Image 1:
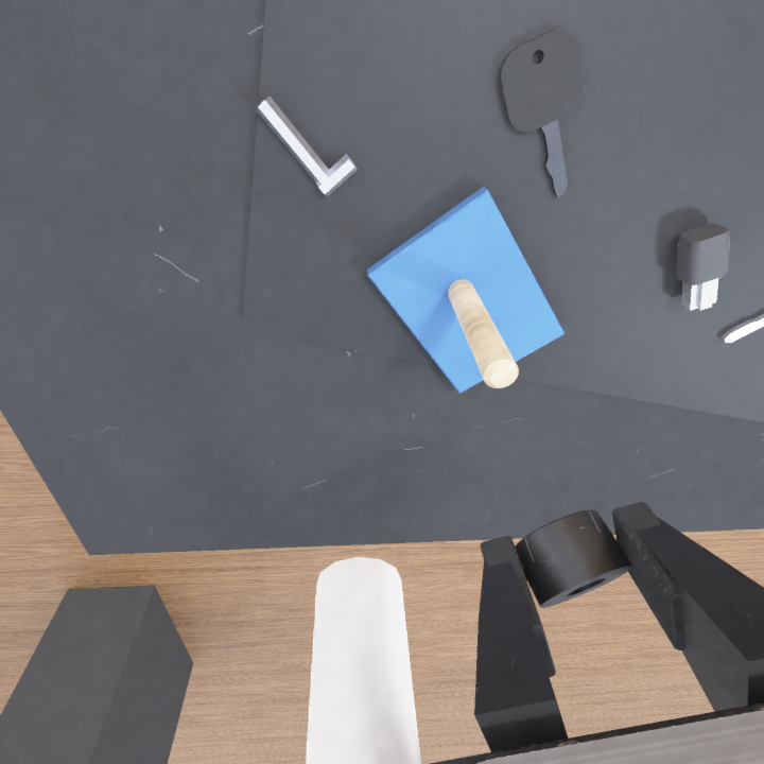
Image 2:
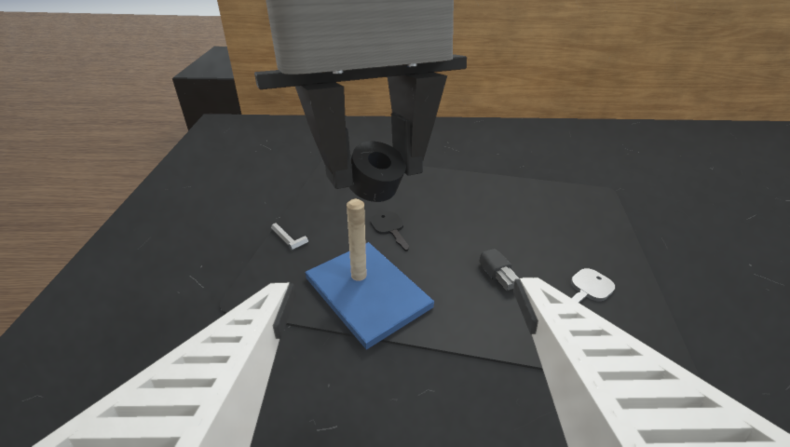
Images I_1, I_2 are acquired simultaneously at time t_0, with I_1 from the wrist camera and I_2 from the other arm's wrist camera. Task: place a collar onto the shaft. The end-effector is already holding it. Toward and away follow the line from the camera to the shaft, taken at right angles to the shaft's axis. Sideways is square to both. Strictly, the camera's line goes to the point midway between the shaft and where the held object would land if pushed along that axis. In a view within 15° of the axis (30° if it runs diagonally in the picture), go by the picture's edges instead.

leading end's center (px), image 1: (554, 532)
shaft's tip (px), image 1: (502, 377)
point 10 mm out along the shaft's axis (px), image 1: (511, 396)
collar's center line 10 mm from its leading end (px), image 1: (573, 565)
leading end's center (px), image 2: (371, 182)
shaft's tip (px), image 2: (355, 202)
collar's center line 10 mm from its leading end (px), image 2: (376, 169)
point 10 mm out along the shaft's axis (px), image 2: (354, 189)
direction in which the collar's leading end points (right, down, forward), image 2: [-0.29, 0.59, 0.75]
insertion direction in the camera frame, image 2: [-0.02, 0.80, 0.60]
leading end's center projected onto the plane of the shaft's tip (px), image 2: (372, 233)
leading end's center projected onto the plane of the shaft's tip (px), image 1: (518, 450)
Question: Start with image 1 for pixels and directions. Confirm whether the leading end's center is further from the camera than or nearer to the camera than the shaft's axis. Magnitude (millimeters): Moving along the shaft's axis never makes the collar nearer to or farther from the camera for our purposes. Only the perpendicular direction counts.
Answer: 34.2 mm further
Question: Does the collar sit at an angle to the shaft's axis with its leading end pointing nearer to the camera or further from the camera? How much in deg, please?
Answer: 20 degrees nearer
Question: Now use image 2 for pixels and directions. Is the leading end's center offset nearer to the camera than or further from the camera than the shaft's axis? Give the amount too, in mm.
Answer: 33.1 mm nearer
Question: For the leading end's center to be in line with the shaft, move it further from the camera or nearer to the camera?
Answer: further
